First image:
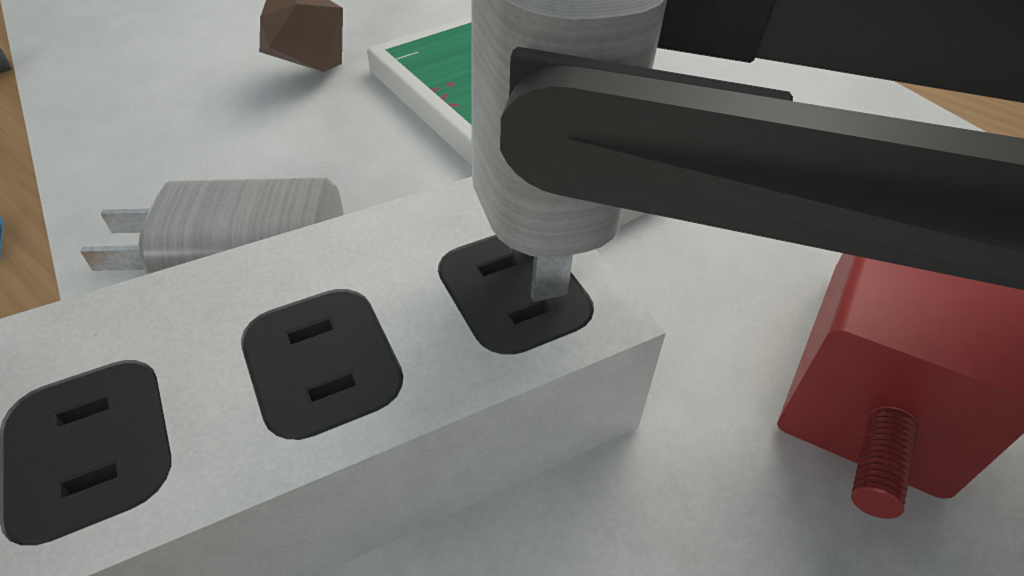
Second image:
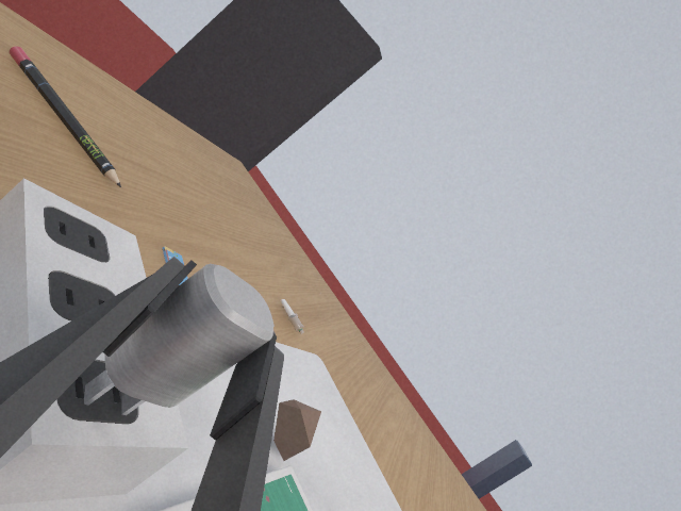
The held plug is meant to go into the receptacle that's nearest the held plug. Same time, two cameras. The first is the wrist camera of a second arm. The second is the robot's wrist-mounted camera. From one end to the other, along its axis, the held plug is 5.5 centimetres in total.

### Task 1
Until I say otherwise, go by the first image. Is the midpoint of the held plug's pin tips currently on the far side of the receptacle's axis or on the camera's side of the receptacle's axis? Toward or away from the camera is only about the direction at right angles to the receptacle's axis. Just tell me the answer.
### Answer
far side
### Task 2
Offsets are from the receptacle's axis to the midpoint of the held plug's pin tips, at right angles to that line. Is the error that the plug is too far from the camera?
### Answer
Yes
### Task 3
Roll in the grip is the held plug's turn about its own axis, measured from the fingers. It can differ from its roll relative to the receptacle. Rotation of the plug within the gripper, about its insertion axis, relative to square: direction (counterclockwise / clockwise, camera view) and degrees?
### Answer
counterclockwise, 31°
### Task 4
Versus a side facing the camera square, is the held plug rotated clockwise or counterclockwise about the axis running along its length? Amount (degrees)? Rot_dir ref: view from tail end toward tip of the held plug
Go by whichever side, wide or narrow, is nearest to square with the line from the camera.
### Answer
23 degrees counterclockwise
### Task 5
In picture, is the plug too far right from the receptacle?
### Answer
Yes
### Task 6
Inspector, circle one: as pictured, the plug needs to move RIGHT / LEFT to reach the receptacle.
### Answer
Left
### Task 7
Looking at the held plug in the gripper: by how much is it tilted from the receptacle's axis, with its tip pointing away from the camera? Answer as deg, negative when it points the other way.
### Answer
-1
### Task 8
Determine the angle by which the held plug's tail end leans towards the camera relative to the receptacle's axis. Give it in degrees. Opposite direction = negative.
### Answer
-1
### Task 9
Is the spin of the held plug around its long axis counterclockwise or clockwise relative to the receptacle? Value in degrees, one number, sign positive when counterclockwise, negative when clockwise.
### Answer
-9
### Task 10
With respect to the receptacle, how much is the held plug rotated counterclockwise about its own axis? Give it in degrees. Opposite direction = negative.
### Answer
-9
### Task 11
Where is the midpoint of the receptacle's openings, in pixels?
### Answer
[513, 286]
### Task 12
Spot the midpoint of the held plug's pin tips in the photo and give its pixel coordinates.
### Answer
[537, 272]
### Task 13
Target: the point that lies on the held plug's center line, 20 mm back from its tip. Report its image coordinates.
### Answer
[545, 183]
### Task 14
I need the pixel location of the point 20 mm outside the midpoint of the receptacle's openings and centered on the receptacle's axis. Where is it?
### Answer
[515, 201]
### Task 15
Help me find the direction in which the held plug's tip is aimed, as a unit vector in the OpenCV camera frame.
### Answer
[-0.04, 0.69, 0.73]
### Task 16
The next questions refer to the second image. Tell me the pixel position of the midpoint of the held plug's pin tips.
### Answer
[105, 401]
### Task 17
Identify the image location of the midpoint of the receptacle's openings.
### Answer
[99, 389]
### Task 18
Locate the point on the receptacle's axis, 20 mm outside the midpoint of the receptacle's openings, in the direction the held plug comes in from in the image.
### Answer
[145, 352]
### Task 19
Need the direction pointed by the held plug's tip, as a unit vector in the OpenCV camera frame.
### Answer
[-0.80, 0.58, 0.17]
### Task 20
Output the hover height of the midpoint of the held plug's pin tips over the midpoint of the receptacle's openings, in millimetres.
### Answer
1.2
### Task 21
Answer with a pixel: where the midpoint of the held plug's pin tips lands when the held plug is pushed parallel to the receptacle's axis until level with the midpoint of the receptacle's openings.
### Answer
[102, 403]
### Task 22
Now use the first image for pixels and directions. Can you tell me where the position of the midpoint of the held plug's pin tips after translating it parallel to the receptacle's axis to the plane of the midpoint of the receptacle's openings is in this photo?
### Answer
[536, 276]
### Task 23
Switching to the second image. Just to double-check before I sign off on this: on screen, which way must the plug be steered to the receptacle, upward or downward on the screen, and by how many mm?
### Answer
Upward, 4.0 mm
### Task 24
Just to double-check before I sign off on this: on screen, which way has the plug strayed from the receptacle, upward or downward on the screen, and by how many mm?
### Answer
Downward, 4.0 mm
